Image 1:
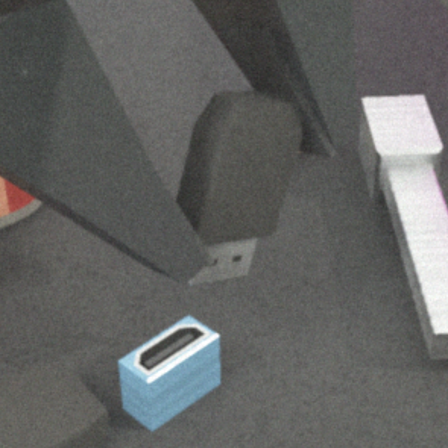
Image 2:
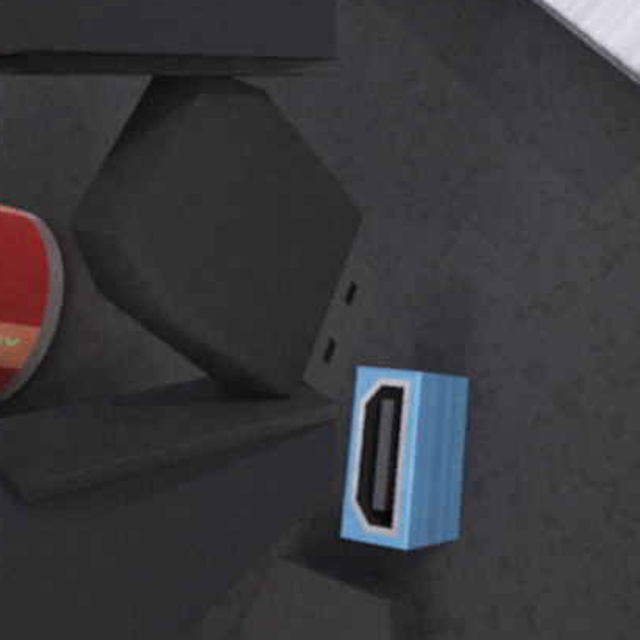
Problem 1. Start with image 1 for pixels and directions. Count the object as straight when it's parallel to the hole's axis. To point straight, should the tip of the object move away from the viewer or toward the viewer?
away
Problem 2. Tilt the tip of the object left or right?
Right
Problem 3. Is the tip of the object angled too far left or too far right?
Too far left
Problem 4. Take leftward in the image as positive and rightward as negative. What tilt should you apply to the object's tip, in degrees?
-15°
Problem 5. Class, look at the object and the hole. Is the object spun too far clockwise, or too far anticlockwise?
clockwise
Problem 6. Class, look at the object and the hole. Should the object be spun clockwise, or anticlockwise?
anticlockwise
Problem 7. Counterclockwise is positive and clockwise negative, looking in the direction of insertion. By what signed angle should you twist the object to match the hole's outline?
+4°
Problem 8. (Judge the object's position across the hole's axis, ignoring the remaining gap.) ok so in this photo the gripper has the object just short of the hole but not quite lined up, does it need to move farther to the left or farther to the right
farther to the left
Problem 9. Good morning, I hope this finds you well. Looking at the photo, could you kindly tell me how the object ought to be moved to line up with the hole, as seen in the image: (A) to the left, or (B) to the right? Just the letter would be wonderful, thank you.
A
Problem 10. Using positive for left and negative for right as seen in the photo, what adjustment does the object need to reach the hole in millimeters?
+8.4 mm
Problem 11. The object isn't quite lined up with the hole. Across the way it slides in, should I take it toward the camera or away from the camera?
toward
